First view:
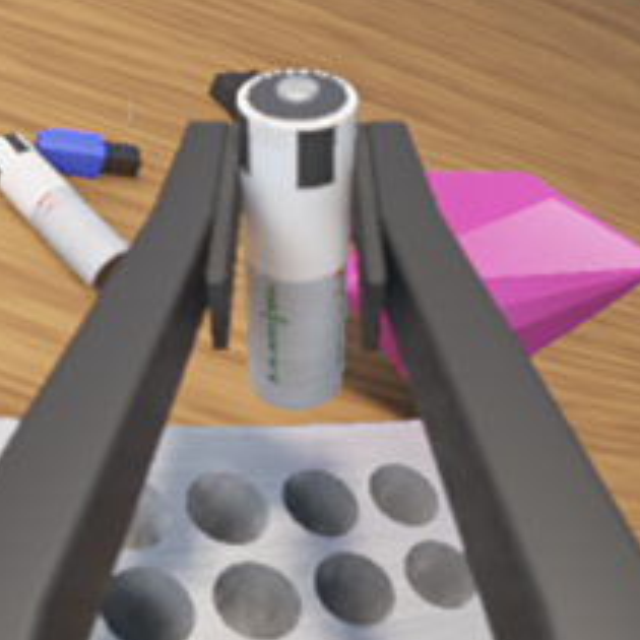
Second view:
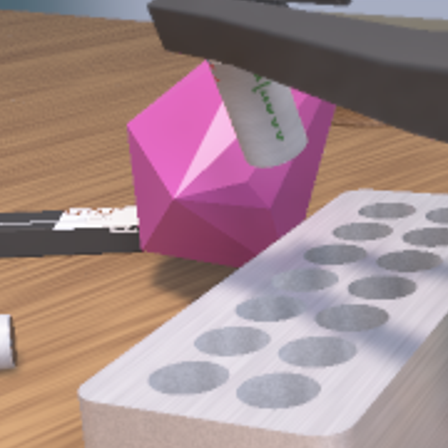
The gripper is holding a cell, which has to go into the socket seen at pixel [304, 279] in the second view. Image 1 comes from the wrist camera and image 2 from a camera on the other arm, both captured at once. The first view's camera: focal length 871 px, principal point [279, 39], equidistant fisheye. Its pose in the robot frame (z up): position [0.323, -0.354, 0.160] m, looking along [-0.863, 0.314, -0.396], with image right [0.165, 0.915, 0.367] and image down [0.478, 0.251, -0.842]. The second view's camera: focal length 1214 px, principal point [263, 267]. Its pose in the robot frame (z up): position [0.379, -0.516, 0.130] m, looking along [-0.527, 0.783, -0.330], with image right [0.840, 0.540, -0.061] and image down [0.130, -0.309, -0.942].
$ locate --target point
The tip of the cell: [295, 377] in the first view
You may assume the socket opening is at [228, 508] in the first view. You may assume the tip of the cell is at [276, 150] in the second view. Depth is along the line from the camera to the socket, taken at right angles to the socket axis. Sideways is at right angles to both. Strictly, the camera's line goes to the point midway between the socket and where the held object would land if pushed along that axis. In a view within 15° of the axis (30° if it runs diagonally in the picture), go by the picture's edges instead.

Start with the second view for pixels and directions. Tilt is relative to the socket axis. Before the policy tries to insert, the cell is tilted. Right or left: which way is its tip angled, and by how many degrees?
Right, 15 degrees
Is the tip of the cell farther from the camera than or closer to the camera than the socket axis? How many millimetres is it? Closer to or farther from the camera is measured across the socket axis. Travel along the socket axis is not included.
5.0 mm farther
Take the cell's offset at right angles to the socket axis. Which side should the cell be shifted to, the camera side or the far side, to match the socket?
The camera side, 5.0 mm.
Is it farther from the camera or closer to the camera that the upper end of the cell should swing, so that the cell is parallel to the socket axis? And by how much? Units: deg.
16 degrees farther
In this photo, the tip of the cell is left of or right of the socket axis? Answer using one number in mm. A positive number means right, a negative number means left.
-4.7
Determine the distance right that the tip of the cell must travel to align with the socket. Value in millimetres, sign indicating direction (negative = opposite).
4.7
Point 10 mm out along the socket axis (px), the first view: [248, 477]
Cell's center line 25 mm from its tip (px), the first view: [296, 254]
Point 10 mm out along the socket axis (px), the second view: [302, 237]
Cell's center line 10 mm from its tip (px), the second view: [262, 111]
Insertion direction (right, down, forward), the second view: [0.06, 0.94, 0.33]
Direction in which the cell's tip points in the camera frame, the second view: [0.31, 0.77, 0.56]
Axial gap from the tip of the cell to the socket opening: 28.9 mm
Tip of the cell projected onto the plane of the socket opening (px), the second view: [283, 273]
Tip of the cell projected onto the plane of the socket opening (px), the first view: [232, 477]
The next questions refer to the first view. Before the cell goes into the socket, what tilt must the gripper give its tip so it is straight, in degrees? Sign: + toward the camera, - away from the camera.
+9°
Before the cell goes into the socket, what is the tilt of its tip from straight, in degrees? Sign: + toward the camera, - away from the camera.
-9°
